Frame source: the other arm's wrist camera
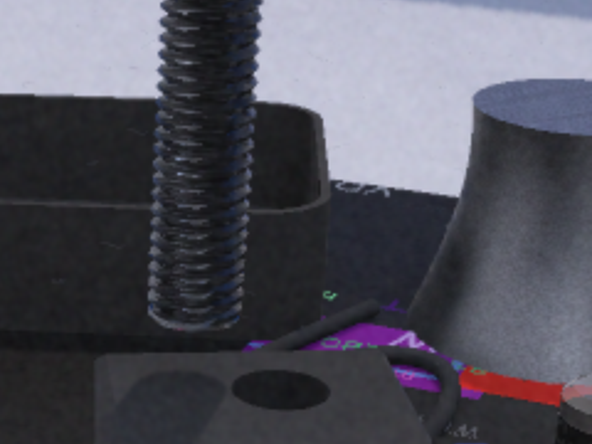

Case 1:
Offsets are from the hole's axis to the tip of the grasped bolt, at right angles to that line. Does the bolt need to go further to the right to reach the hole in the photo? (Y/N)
Y

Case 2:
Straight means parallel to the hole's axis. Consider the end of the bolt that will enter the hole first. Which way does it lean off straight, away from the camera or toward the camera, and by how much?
Away from the camera, 2.1°

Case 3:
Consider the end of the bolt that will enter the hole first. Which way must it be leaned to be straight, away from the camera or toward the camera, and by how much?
Toward the camera, 2.1°

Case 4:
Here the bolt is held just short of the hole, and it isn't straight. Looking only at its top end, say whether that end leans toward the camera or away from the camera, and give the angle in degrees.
Toward the camera, 2.1°

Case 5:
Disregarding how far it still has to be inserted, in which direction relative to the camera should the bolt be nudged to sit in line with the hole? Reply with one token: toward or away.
toward
